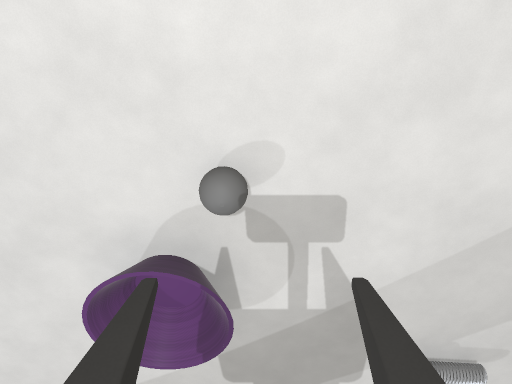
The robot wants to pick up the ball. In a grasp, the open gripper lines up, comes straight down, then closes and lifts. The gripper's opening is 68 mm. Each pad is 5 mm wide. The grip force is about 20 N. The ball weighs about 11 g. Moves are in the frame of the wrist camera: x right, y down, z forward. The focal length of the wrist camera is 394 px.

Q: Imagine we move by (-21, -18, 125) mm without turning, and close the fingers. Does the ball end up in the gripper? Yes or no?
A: No
